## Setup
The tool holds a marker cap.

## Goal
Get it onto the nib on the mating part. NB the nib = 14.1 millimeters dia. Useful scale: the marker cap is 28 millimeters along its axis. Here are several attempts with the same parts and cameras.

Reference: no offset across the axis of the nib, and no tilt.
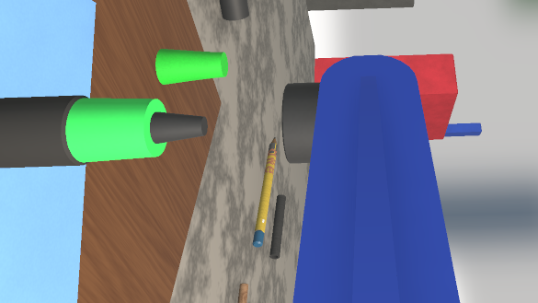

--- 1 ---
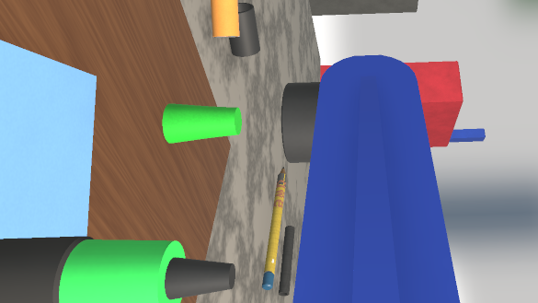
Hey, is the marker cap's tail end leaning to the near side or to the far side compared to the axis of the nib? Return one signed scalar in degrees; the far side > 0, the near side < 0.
-1
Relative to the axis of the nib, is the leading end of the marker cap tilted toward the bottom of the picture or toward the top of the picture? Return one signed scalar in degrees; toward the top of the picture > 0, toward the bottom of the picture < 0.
0
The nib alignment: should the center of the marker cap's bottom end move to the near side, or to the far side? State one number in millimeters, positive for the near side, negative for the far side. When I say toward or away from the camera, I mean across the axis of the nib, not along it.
16.6
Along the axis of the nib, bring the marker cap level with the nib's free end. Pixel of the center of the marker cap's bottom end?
[255, 123]
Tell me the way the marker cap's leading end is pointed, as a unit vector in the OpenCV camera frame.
[-1.00, 0.03, 0.02]

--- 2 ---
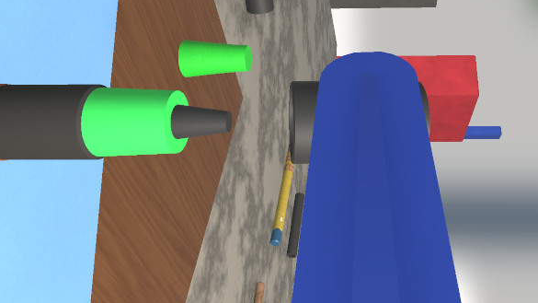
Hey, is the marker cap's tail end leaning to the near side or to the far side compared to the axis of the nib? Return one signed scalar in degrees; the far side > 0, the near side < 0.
14
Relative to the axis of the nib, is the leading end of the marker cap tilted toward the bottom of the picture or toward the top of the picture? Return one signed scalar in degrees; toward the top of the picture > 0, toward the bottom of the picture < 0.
-1
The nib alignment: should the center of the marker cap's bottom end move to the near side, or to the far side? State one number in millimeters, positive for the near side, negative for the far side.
5.3
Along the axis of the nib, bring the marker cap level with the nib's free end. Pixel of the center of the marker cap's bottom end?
[236, 122]
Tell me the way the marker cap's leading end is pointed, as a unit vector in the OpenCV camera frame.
[-0.98, 0.01, -0.21]

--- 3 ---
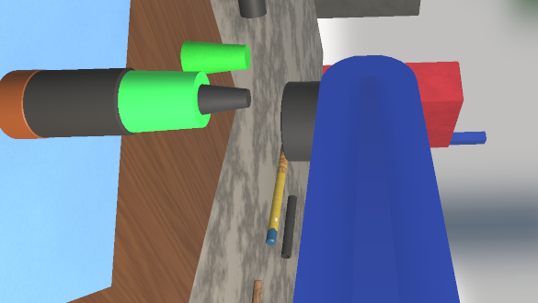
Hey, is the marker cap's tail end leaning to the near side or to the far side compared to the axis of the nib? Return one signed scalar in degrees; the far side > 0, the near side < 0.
-1
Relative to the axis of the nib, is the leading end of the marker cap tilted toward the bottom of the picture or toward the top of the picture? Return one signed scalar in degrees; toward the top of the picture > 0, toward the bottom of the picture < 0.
1
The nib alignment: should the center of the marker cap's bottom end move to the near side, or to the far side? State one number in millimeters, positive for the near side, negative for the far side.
-3.2
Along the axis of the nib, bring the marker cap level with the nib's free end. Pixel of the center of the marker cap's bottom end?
[245, 122]
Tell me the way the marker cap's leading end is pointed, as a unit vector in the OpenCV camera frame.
[-1.00, 0.01, 0.03]

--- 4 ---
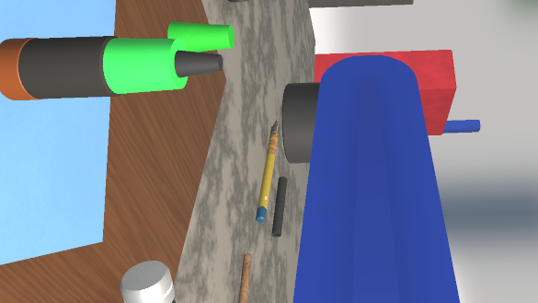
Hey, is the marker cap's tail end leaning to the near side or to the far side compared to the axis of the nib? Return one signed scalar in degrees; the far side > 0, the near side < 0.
0
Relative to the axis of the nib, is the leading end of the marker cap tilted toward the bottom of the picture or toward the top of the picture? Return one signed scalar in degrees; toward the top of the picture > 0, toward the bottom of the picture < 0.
0
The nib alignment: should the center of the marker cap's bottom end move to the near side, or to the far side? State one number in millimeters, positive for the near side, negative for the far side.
-17.5
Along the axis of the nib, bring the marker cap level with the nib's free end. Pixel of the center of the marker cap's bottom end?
[199, 126]
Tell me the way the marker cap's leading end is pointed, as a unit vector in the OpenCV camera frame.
[-1.00, 0.03, 0.00]

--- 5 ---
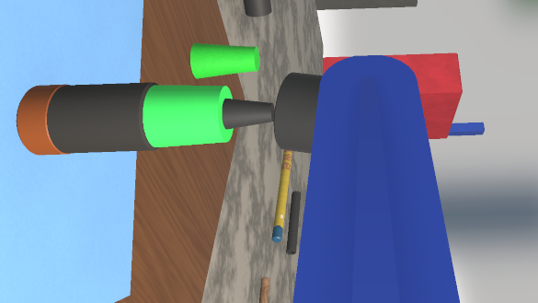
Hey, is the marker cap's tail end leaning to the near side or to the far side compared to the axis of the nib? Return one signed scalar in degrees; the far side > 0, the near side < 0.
-10
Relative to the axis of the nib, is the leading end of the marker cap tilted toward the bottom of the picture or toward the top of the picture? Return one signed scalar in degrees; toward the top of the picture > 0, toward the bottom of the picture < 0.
9
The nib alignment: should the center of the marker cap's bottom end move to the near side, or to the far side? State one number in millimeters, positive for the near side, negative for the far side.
0.0
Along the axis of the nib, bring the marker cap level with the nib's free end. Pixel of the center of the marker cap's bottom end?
[272, 111]
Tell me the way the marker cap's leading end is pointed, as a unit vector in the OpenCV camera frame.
[-0.98, -0.11, 0.18]

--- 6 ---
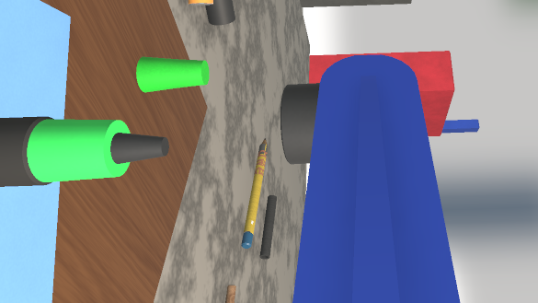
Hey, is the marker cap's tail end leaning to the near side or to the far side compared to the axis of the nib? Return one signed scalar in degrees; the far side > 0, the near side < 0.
-2
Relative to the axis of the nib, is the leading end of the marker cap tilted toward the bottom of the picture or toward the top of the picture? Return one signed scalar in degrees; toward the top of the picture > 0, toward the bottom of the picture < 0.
-1
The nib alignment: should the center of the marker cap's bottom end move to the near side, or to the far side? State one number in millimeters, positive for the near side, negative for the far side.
-2.0
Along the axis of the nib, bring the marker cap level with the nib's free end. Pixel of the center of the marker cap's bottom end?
[161, 128]
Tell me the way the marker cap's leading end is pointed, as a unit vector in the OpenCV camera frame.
[-1.00, 0.05, 0.04]

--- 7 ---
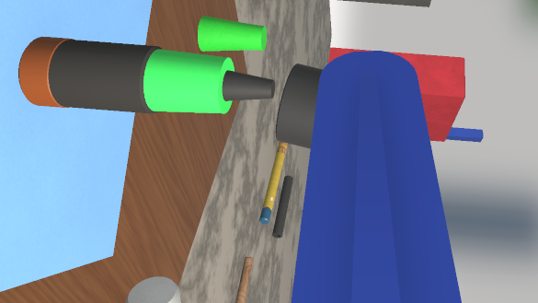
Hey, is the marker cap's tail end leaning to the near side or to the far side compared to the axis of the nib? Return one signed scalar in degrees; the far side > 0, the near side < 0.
0
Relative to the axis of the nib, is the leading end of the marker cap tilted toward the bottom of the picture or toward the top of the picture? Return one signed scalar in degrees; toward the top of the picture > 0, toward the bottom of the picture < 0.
9
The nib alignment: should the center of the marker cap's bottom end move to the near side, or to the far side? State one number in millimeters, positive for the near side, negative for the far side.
-3.0
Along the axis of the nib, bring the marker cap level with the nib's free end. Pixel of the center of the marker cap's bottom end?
[269, 100]
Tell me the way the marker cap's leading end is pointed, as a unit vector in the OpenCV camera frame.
[-0.97, -0.23, 0.02]
